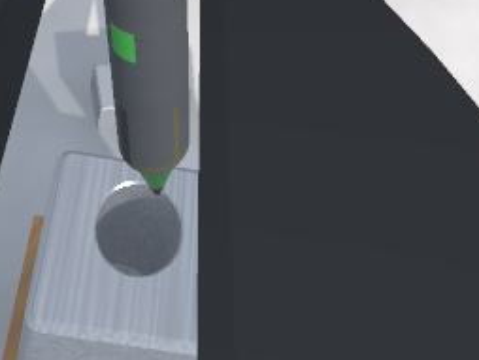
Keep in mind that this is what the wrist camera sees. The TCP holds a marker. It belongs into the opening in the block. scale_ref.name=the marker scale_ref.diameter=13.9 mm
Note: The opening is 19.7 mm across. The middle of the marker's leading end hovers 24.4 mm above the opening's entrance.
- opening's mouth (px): (139, 226)
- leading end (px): (157, 191)
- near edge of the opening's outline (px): (125, 271)
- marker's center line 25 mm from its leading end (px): (153, 122)
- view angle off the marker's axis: 27°
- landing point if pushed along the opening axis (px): (139, 248)
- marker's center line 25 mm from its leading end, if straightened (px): (178, 123)
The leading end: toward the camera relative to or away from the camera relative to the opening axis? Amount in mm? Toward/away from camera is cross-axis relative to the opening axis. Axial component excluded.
toward, 4 mm
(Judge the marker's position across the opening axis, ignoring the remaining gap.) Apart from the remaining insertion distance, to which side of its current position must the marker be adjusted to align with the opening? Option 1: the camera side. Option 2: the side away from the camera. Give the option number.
2
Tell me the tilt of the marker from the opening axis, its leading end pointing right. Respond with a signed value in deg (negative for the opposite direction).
10
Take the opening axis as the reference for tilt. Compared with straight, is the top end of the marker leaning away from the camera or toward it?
Toward
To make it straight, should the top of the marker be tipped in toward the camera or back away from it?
It should be tipped 3 degrees back away from the camera.
